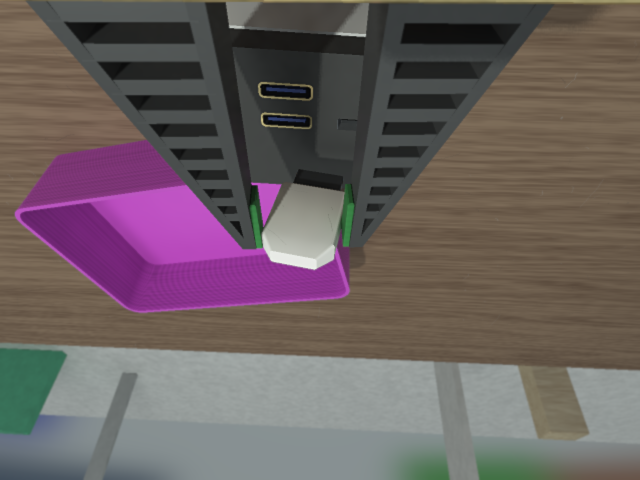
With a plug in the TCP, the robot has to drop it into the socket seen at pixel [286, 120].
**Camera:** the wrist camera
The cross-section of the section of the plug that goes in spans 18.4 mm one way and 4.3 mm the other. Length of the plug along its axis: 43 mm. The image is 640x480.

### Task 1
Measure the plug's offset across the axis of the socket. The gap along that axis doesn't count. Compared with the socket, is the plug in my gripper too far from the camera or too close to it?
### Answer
It's too far from the camera.
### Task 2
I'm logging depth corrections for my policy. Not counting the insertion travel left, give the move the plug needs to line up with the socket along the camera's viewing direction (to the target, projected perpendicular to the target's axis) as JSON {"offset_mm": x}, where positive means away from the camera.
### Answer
{"offset_mm": -10.9}
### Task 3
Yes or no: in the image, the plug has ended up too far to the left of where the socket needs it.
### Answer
No
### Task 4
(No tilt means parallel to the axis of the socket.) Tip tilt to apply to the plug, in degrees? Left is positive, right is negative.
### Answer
+9.7°
